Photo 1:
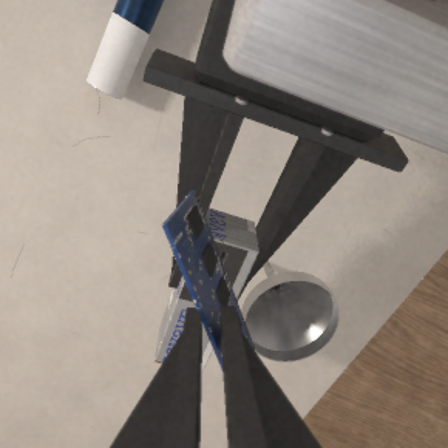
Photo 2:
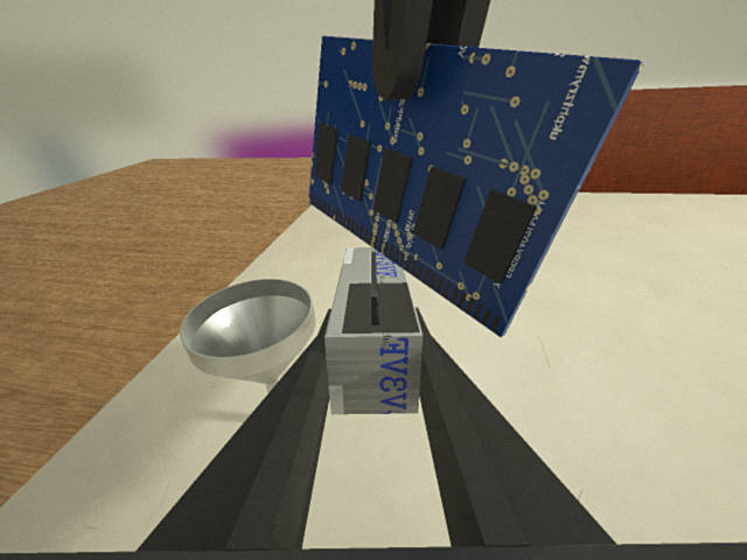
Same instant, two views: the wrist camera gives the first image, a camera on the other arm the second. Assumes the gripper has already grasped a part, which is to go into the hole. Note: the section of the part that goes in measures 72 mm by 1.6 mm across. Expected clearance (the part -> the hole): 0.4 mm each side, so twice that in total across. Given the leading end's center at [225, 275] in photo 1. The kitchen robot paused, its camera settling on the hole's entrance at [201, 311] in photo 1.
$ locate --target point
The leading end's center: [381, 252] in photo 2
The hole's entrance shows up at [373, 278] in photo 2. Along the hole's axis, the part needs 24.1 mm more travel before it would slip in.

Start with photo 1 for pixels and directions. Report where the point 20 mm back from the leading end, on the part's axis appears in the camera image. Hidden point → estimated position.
[219, 297]
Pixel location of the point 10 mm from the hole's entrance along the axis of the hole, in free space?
[200, 325]
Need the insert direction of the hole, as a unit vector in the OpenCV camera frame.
[0.00, -0.58, 0.82]
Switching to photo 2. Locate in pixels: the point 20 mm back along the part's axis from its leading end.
[398, 173]
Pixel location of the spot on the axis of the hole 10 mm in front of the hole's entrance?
[373, 254]
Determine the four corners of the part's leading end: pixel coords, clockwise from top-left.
[310, 204], [314, 204], [498, 331], [493, 333]
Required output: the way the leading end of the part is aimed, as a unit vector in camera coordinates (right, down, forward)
[-0.18, 0.84, 0.51]
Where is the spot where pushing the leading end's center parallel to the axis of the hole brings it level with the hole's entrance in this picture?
[381, 332]
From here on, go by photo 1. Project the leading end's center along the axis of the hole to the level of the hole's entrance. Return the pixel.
[224, 244]
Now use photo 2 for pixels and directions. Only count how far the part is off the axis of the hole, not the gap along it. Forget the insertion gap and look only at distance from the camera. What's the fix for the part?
Move it away from the camera.
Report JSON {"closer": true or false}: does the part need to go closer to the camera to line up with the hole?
{"closer": false}
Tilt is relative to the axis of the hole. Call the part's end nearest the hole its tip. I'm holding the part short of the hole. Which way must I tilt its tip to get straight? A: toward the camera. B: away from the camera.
A
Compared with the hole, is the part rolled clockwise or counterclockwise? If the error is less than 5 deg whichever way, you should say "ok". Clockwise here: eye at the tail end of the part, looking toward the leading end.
counterclockwise
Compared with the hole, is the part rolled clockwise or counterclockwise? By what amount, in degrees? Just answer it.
40 deg counterclockwise
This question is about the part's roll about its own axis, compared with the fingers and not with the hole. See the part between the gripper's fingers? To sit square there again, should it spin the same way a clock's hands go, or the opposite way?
It should spin the same way as a clock's hands, by 19°.
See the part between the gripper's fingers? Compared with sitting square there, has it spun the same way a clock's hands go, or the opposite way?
It has spun the opposite way to a clock's hands, by 19°.
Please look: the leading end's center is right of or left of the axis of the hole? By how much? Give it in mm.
2.4 mm right
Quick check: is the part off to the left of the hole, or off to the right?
It's off to the right.
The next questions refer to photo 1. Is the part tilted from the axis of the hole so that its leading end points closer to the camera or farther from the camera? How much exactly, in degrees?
11 deg farther
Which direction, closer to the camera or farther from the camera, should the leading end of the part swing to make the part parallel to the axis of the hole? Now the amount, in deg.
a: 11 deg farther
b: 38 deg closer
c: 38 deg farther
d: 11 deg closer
d
